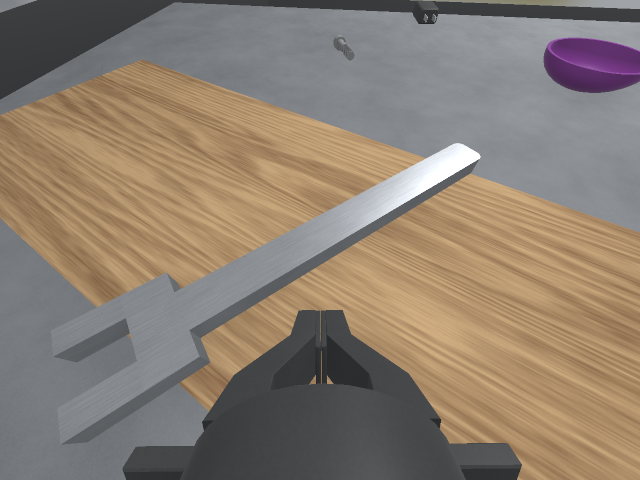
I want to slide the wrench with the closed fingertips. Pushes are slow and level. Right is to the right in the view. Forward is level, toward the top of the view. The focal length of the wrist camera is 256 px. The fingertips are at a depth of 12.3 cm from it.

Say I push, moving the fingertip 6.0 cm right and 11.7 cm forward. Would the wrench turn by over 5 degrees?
Yes

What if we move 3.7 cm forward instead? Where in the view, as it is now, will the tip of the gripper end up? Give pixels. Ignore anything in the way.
(320, 262)

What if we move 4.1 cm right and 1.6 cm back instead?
(412, 364)
